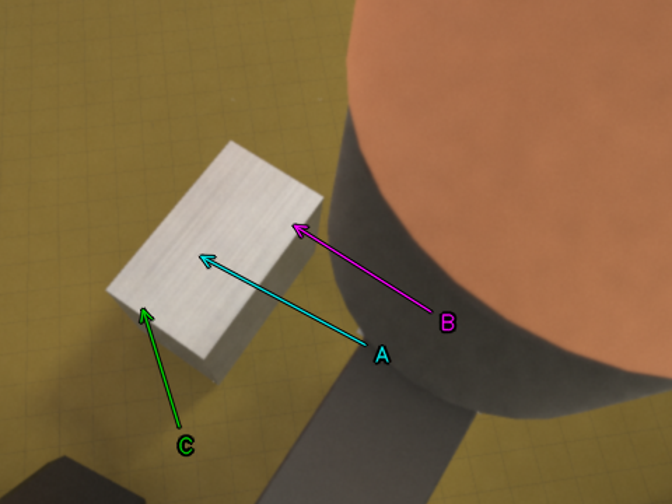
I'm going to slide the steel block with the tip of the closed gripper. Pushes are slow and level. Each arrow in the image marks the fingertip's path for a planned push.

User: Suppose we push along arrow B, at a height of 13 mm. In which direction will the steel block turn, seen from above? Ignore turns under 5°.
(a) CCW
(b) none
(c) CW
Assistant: a
